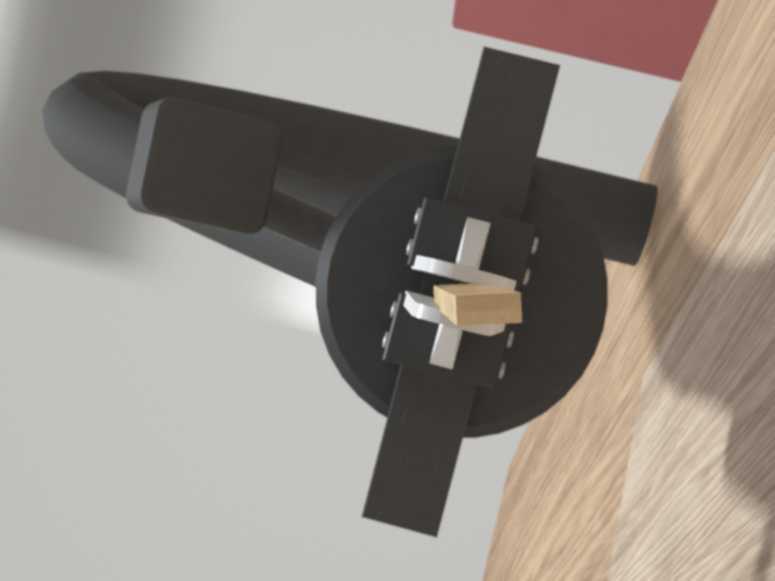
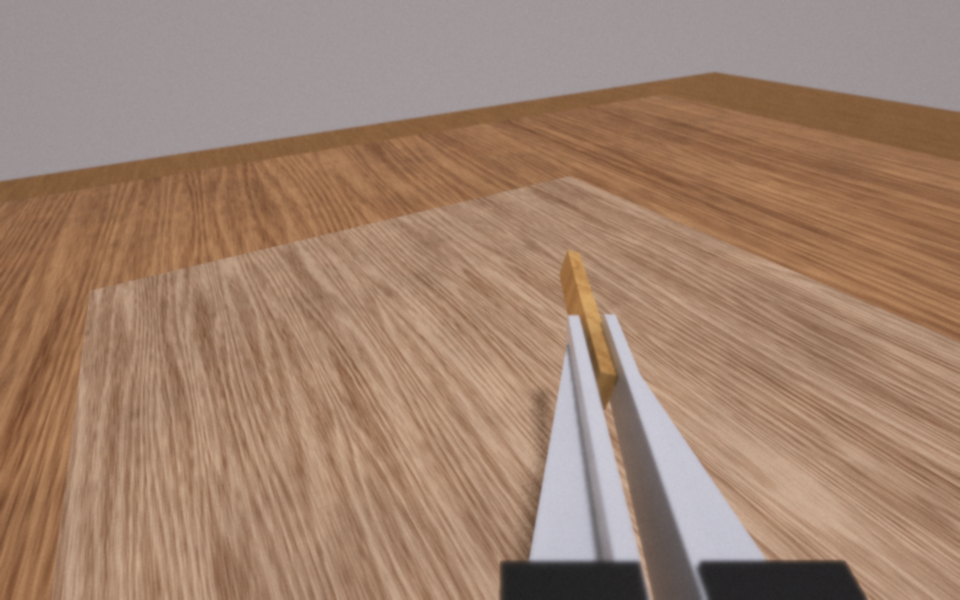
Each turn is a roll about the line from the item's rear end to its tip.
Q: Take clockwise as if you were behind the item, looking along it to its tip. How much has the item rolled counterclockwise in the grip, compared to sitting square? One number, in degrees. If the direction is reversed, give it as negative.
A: -17
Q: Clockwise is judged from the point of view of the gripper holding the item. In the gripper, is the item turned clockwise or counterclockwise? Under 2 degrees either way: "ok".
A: Clockwise
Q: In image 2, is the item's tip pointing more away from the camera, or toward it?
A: Away
